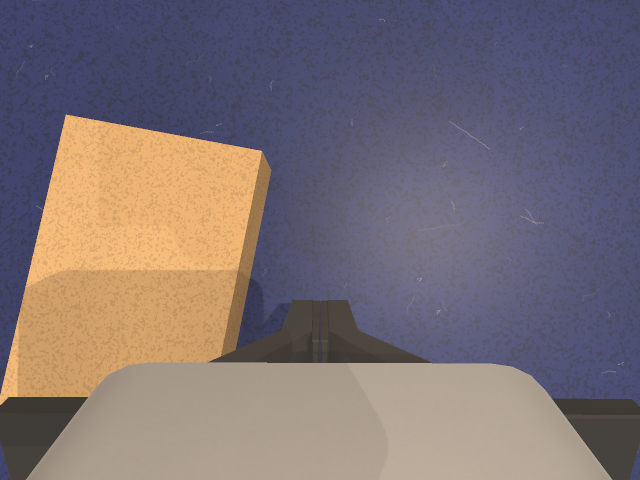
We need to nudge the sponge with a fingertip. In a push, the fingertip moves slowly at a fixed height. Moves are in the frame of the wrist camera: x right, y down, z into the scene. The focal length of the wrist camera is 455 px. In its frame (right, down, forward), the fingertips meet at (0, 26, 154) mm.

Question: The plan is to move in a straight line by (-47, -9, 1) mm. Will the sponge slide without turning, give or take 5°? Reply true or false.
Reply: true
